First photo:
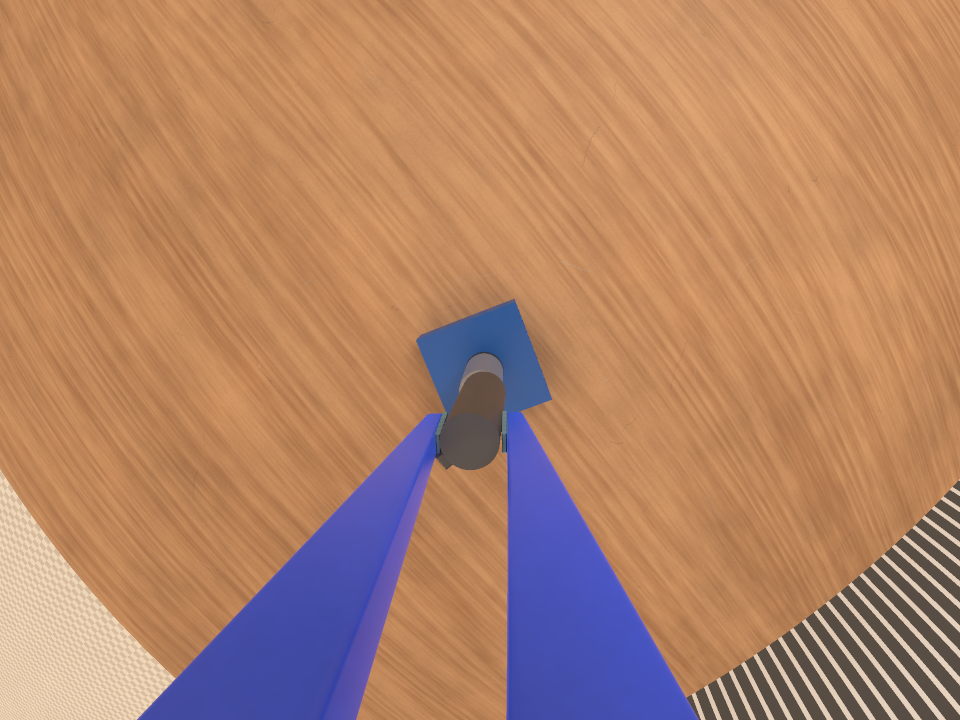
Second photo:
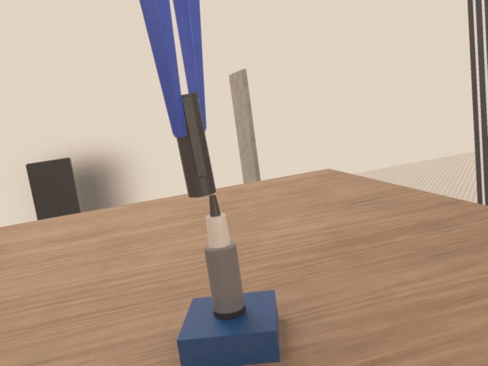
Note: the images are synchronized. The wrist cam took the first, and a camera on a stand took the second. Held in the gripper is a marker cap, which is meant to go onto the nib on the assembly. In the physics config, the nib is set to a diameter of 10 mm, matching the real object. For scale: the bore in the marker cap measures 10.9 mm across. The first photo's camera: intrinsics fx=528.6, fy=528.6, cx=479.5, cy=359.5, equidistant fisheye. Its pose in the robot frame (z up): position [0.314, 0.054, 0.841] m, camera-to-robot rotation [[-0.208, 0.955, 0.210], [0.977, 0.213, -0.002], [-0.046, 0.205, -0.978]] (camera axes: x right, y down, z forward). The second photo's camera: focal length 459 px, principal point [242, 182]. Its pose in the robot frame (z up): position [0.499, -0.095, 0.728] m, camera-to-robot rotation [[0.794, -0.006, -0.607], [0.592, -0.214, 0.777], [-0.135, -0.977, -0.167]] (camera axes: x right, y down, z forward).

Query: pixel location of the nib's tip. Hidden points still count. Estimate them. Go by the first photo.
[477, 412]

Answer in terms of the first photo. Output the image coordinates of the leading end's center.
[483, 392]

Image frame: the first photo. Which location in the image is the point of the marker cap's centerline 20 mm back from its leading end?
[478, 410]

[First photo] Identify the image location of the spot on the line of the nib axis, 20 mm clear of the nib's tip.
[473, 435]

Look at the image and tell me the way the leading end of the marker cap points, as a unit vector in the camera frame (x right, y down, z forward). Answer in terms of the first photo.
[0.08, -0.17, 0.98]

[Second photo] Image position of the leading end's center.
[202, 194]

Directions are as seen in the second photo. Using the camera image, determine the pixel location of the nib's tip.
[212, 195]

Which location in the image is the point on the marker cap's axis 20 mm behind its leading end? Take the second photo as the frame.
[193, 151]

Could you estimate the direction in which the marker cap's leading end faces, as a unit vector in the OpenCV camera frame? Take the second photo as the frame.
[0.18, 0.97, 0.18]

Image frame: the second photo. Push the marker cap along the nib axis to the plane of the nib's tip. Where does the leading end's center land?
[202, 195]

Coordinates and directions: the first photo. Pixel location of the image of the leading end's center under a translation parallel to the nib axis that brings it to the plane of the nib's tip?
[483, 392]

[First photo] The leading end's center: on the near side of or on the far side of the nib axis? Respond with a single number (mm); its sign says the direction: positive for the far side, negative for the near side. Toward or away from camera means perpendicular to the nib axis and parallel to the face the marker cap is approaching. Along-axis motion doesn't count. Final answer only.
-6.6

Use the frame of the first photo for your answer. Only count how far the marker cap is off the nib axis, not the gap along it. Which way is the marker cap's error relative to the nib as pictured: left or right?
Right

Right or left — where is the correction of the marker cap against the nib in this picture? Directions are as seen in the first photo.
Left

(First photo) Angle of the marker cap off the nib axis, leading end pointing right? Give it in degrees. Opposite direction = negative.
2.0

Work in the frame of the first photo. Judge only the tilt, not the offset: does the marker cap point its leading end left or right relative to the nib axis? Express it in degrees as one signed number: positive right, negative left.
2.0

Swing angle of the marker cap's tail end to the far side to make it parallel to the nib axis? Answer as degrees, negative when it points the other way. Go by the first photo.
1.7

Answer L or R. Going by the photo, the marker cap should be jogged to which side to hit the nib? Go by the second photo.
R

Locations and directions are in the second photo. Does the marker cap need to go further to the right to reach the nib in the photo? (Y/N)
Y
